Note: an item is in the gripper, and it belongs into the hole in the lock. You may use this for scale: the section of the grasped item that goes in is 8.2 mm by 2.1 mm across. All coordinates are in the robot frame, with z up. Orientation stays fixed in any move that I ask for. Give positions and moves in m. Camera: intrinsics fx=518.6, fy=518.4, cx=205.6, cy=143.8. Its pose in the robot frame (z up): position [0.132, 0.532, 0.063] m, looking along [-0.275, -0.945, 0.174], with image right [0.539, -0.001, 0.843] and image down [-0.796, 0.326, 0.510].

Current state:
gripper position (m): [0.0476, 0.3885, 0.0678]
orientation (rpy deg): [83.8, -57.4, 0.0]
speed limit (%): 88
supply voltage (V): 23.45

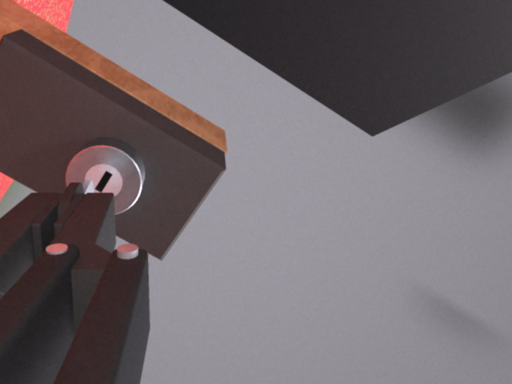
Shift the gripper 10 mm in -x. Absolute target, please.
[0.0376, 0.3885, 0.0678]
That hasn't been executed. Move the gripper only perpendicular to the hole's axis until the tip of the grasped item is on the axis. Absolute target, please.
[0.0487, 0.3885, 0.0709]
